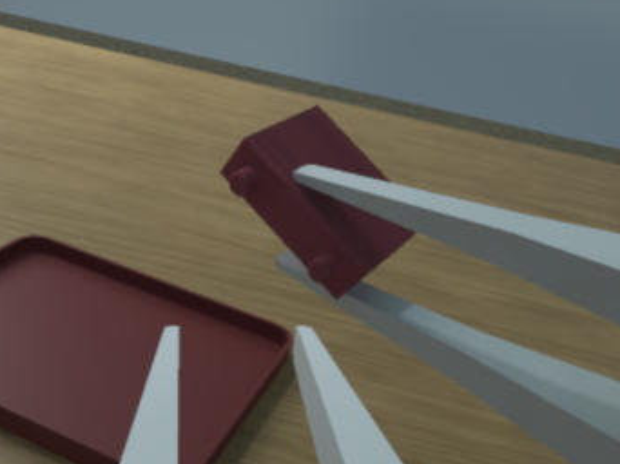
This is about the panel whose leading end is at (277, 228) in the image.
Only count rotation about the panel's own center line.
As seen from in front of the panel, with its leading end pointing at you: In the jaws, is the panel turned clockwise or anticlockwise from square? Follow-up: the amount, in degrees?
Clockwise, 27°
